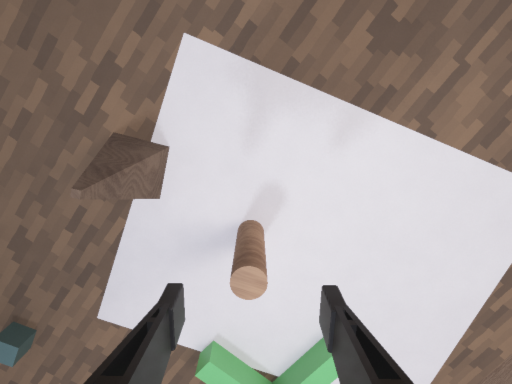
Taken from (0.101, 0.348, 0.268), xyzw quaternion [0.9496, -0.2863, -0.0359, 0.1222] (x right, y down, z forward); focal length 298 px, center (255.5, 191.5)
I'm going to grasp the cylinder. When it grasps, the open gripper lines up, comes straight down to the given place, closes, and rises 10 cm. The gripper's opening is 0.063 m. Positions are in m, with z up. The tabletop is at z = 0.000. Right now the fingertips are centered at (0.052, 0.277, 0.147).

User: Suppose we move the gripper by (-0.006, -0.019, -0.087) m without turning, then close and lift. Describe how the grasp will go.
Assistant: It's held firmly, and lifts cleanly.
